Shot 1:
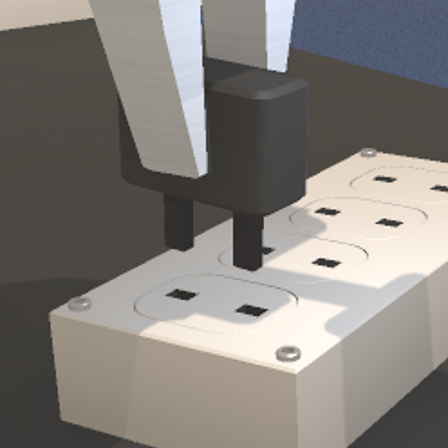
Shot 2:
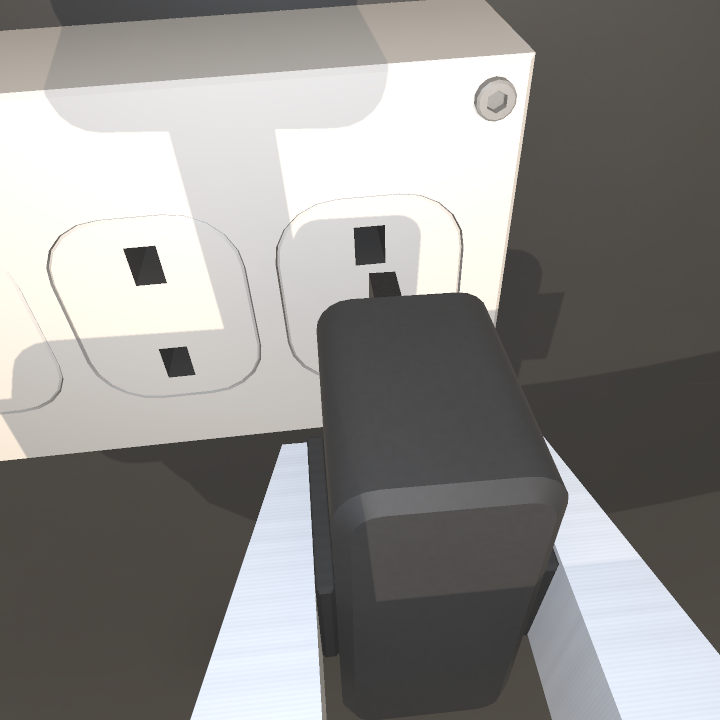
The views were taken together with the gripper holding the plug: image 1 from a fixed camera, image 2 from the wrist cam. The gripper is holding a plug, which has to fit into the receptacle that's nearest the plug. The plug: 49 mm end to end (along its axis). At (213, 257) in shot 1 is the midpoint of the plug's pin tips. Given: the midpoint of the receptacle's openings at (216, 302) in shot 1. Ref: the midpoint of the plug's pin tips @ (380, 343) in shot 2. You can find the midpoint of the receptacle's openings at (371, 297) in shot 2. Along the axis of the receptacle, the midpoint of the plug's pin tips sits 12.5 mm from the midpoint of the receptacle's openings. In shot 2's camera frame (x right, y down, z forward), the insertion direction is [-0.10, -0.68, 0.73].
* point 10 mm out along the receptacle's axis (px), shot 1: (214, 266)

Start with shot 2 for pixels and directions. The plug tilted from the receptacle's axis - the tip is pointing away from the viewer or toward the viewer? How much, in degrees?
away, 3 deg

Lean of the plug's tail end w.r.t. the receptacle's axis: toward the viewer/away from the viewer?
toward

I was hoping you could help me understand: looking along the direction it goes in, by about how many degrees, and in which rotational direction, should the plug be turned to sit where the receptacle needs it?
2° counterclockwise
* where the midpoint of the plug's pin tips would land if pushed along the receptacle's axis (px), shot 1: (215, 302)
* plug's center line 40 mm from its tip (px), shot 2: (422, 555)
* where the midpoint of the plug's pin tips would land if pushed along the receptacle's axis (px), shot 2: (371, 297)
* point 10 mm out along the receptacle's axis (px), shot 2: (378, 333)
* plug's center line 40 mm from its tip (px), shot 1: (211, 107)
